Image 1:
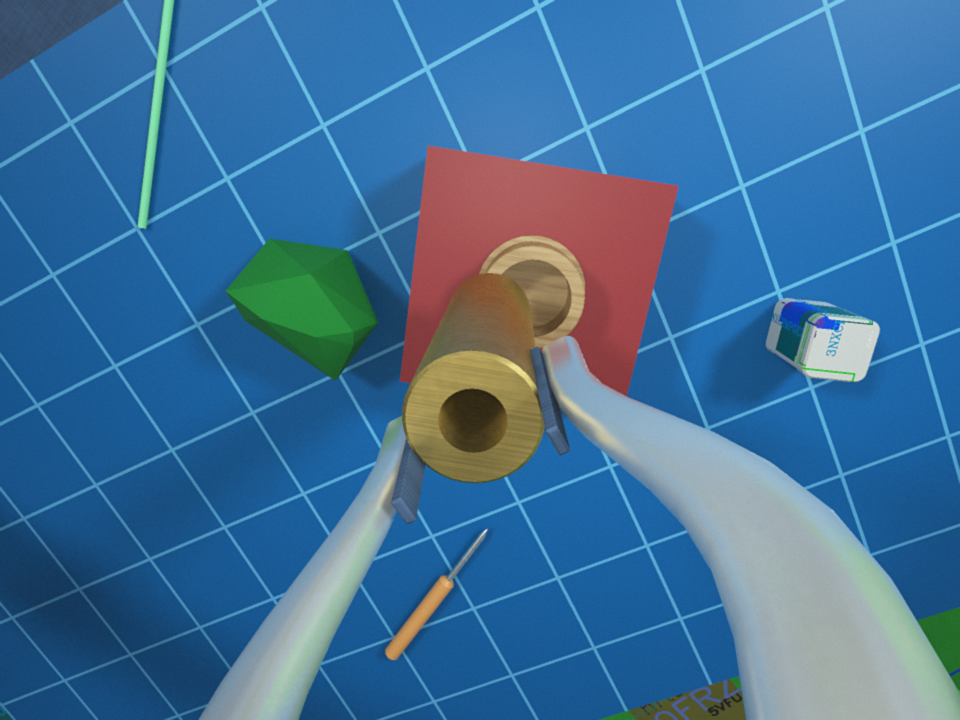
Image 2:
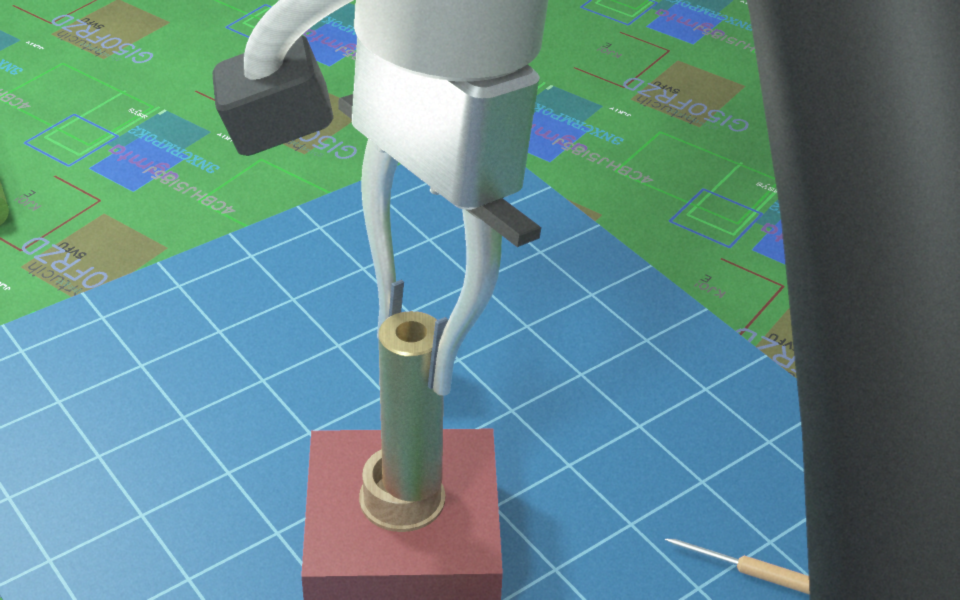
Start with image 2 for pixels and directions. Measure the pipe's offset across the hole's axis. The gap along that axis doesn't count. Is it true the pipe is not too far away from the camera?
Yes

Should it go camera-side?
No.

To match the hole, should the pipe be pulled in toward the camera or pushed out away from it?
Pushed out

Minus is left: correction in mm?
-4.9 mm

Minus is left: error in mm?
4.9 mm
